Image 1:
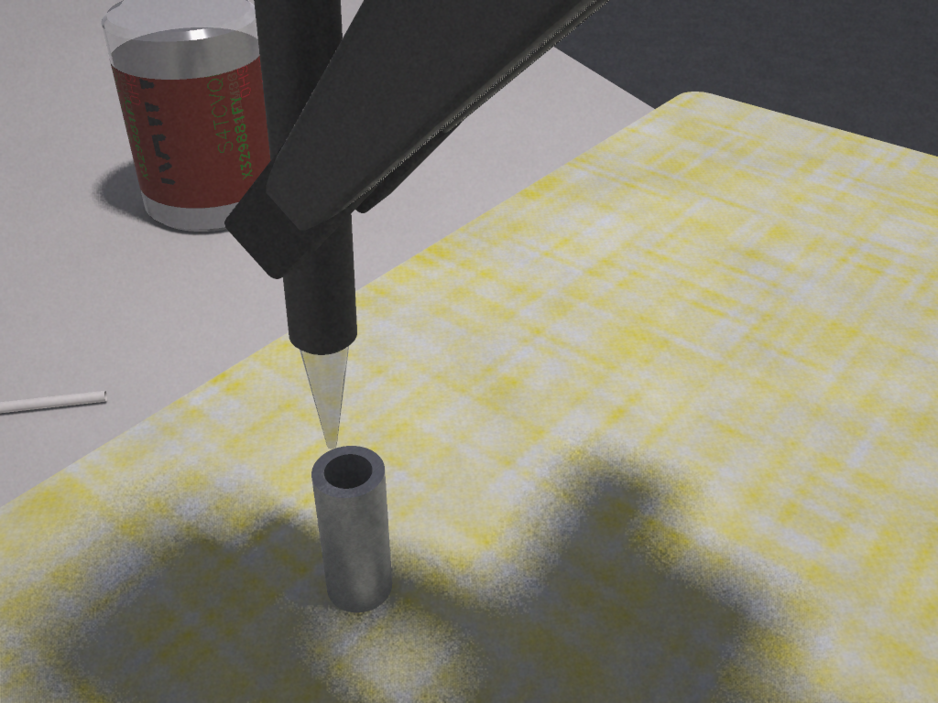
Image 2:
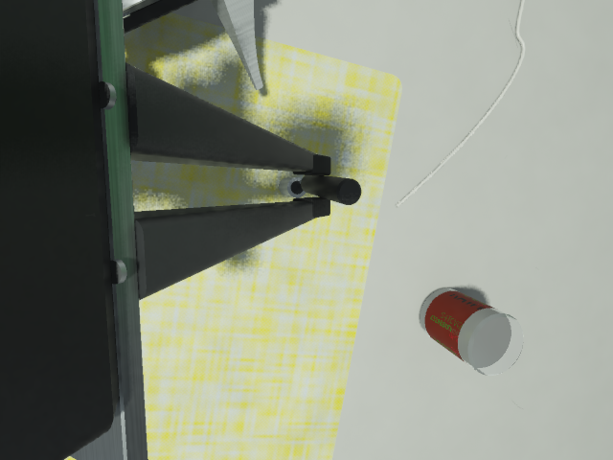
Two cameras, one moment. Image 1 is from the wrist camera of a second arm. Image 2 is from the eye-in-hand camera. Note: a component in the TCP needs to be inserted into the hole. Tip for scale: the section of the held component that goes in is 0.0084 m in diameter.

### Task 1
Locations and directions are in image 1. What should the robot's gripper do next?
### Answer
Swing the component's back end 2° to the near side, pivoting on its tip. Shift the component 2.4 mm right and 3.0 mm to the far side. Then slide it straight in.
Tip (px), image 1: (331, 445)
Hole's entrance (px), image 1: (348, 471)
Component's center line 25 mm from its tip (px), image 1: (322, 326)
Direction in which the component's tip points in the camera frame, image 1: [-0.03, 0.81, 0.58]
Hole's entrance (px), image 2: (297, 187)
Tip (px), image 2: (300, 181)
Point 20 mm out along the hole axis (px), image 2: (304, 188)
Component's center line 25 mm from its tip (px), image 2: (310, 183)
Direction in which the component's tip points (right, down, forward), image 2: [-0.24, -0.18, 0.95]
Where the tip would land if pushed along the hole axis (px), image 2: (297, 181)
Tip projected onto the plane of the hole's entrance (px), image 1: (336, 484)

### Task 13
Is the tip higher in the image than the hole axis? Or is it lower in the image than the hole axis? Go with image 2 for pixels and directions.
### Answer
Higher
